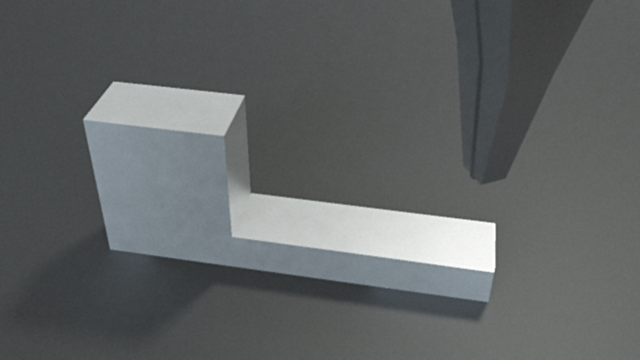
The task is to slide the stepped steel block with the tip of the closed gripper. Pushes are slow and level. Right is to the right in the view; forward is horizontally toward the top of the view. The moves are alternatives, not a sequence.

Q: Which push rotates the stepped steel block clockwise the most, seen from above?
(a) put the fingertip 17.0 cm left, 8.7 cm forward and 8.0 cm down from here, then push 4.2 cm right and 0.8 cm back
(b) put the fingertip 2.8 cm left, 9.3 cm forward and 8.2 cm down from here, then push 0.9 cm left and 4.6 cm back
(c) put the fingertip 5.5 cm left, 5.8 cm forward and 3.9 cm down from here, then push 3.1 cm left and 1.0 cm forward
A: (b)

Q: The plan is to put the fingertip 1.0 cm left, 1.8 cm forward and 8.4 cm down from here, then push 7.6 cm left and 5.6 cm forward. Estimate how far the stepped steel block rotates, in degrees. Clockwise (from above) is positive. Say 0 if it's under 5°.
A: -15

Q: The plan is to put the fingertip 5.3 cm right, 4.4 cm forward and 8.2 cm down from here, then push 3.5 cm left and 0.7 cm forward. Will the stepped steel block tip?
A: No

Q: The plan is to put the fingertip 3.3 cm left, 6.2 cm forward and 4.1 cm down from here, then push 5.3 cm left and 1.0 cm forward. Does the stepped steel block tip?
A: No.

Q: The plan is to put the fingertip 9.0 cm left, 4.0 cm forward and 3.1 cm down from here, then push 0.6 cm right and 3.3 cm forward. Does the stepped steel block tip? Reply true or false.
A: true
